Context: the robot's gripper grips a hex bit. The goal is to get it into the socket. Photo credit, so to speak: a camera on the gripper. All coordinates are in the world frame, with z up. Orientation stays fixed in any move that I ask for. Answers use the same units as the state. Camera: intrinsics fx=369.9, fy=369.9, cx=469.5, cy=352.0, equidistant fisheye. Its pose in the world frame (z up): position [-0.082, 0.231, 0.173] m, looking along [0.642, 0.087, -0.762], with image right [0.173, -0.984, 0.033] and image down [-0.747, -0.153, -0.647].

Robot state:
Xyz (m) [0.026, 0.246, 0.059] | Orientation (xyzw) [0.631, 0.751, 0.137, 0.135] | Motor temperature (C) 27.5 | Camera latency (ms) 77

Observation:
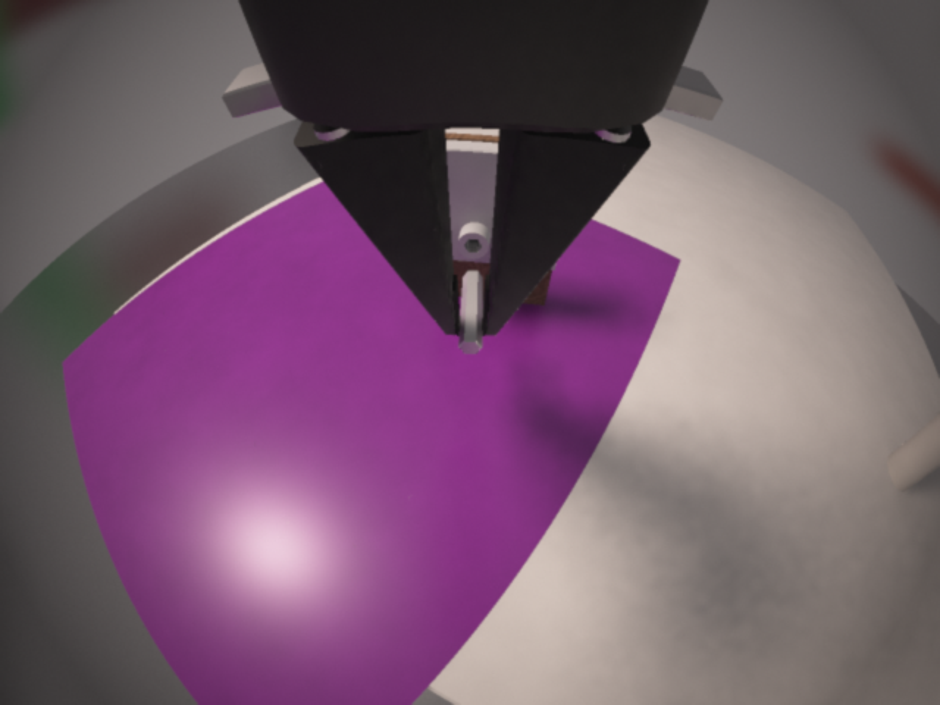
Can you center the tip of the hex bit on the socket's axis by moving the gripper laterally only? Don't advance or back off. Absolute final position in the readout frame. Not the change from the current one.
[0.026, 0.249, 0.058]

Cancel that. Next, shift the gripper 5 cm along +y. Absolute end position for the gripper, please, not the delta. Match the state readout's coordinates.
[0.026, 0.296, 0.059]
